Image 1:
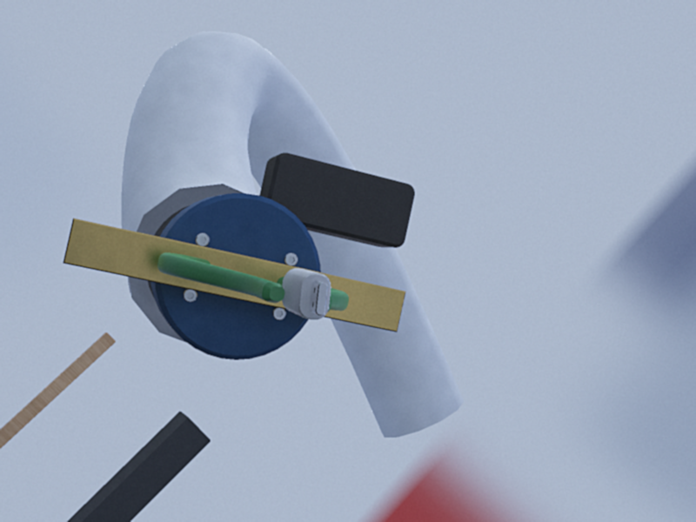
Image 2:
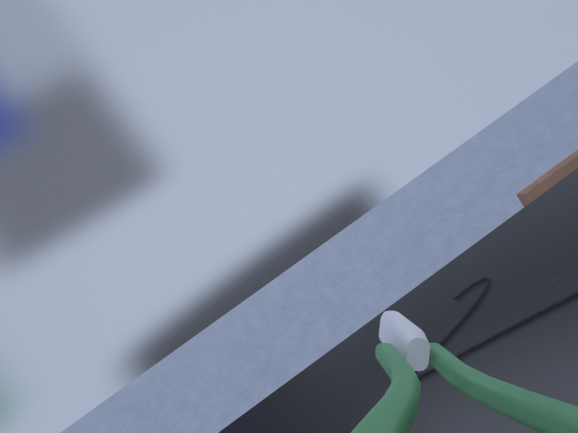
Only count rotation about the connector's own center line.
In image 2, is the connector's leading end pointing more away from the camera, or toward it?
Away

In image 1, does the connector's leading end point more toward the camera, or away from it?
Toward

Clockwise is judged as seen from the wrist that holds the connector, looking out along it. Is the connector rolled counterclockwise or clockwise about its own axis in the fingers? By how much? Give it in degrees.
Clockwise, 6°
